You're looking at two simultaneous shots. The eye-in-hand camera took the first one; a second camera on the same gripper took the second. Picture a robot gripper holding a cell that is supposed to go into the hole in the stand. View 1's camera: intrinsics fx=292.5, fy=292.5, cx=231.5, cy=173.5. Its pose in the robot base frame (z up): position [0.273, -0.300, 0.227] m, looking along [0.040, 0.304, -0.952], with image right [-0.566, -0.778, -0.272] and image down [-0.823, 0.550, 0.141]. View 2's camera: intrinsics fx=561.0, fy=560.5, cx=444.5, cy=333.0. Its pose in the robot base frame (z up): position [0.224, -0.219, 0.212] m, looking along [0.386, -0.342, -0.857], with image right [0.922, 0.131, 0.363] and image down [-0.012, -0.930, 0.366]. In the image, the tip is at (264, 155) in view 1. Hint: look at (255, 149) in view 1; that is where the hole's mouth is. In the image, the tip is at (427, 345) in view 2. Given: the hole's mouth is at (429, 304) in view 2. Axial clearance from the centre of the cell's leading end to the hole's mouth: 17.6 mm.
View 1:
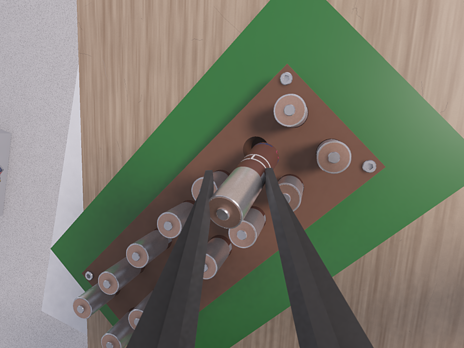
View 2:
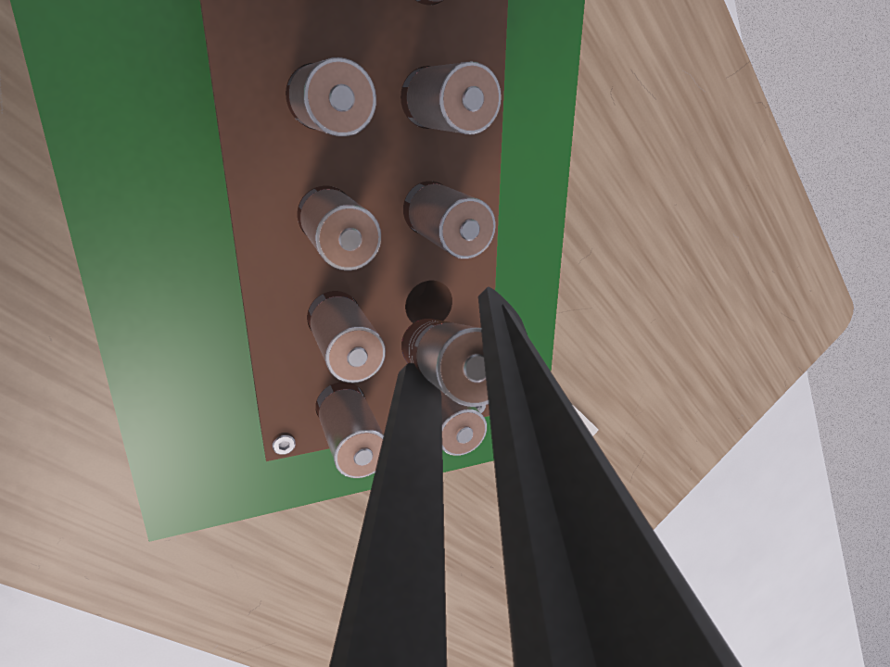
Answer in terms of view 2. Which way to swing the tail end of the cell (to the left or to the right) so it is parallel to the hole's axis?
Right
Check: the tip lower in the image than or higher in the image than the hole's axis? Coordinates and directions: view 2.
Lower
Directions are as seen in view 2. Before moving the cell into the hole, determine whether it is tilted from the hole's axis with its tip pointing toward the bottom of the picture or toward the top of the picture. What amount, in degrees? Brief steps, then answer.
Tip at (427, 345)
50 mm back along its center line: (475, 367)
If it were straight, that would be at (516, 446)
The difference has a component of 77.6 px toward the top of the picture
At about 4.7 px/mm, that's 77.6 / 4.7 = 16.5 mm
Its tail end leans asin(16.5 / 50) = 19° that way, so its tip points toward the bottom of the picture
So: 19° down
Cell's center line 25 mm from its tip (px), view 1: (247, 179)
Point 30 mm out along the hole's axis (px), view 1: (243, 153)
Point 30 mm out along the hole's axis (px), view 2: (470, 343)
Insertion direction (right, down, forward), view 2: [-0.36, -0.37, 0.86]
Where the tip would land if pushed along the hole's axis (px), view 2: (407, 322)
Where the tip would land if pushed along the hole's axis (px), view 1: (270, 153)
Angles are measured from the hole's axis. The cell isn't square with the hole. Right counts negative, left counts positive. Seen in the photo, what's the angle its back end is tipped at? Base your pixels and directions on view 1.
8°
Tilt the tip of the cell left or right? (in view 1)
Left
